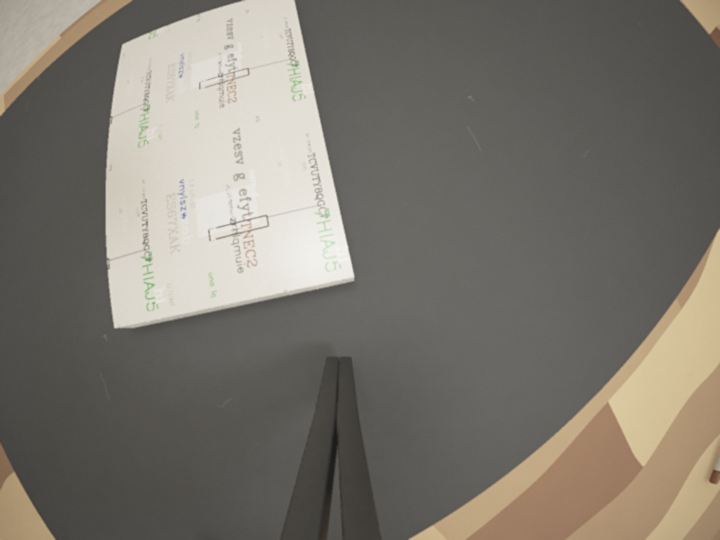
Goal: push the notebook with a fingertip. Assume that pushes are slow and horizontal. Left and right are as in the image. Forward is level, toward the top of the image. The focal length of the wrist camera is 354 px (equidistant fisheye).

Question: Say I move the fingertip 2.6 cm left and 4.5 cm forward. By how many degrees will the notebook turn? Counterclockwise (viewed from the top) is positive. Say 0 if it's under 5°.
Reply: 0
